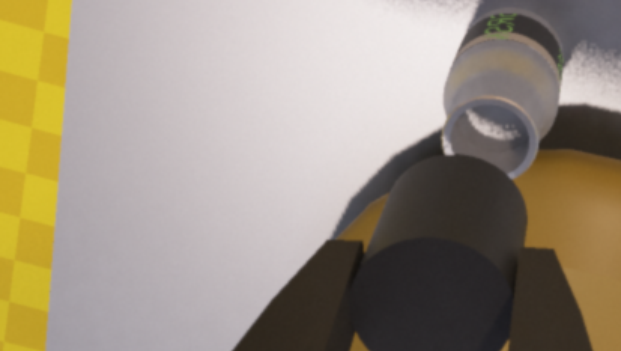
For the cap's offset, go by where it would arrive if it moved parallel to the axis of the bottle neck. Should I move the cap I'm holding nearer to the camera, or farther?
I should move it nearer.

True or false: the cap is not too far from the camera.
False

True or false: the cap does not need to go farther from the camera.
True

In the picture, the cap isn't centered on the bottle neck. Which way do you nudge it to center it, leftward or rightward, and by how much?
Rightward, 2 mm

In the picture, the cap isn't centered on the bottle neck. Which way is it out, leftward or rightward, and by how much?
Leftward, 2 mm
